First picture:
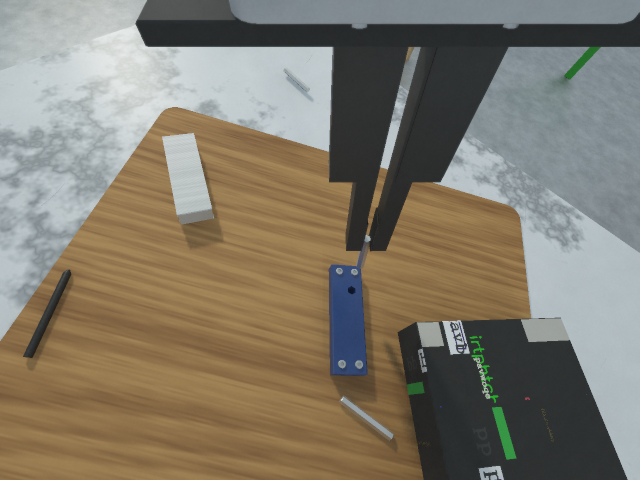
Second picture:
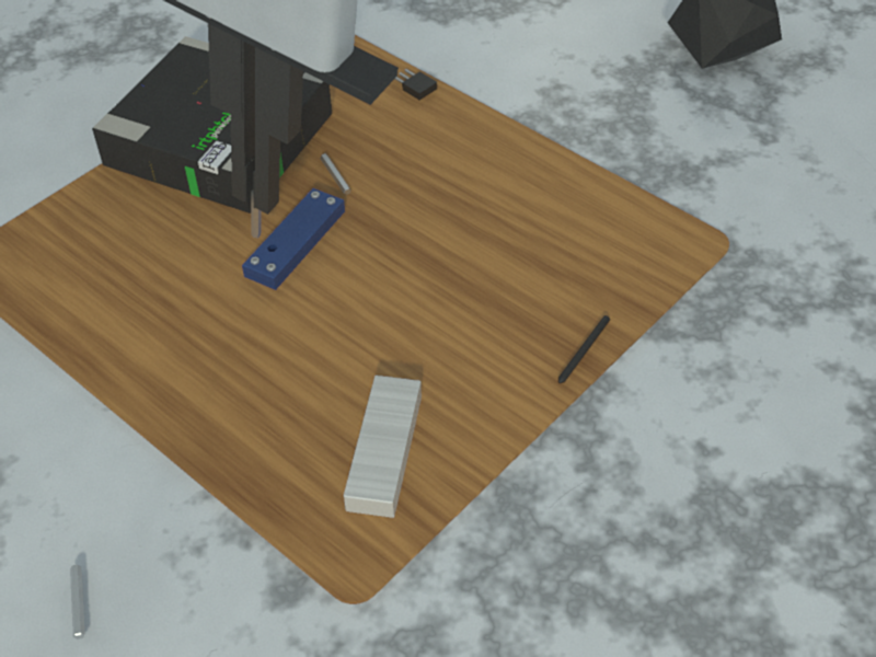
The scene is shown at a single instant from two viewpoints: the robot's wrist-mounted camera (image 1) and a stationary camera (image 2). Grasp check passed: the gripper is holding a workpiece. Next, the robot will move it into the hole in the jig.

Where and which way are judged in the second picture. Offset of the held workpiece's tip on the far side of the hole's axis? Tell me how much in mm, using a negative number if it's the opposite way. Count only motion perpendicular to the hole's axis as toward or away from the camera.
-7.0
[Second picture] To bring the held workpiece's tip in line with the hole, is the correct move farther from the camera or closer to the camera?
Farther
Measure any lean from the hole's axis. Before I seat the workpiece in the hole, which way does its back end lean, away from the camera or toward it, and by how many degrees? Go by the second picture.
Toward the camera, by 7.6 degrees.
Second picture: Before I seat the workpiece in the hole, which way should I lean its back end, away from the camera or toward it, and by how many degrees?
Away from the camera, by 7.6 degrees.
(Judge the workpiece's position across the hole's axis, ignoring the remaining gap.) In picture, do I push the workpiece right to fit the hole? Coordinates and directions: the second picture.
Yes
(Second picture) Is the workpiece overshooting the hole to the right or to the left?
left
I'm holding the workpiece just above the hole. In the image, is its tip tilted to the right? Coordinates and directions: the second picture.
No
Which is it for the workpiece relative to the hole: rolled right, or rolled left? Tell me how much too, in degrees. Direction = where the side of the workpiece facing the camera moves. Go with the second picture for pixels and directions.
Can't tell exactly from this view: somewhere between 18.0° left and 13.0° right. I'd look again from closer, or from another side.
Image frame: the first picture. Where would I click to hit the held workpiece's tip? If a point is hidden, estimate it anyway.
[359, 265]
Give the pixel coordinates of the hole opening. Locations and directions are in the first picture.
[351, 290]
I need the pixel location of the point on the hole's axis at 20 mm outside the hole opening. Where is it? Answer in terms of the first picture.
[359, 279]
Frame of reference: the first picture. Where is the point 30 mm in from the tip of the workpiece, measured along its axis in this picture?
[365, 243]
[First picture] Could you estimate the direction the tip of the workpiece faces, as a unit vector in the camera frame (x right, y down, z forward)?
[0.00, 0.49, 0.87]
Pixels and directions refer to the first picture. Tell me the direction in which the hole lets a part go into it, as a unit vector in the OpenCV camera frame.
[-0.17, 0.46, 0.87]
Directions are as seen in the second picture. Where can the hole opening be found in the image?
[272, 248]
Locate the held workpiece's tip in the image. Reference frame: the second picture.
[256, 235]
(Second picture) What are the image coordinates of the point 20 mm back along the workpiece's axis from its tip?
[256, 211]
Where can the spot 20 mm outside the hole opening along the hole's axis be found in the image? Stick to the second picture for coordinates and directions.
[267, 222]
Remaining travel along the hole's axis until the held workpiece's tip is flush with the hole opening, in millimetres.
18.7 mm
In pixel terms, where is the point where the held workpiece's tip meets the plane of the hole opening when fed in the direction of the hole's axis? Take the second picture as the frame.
[260, 259]
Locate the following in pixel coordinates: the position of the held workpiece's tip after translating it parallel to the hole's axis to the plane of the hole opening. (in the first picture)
[352, 276]
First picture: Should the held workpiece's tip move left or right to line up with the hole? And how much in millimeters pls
Left, 1.0 mm
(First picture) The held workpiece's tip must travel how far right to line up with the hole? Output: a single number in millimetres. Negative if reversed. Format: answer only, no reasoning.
-1.0
